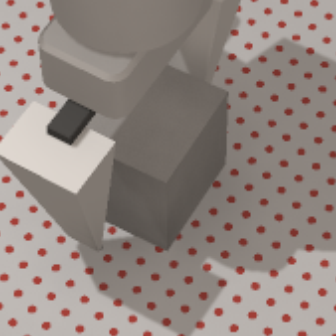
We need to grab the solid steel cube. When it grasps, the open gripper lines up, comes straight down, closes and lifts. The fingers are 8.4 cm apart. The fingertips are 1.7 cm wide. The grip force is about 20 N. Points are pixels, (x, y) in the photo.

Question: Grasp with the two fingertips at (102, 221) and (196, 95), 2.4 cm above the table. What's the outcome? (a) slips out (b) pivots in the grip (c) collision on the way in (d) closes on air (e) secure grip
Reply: e
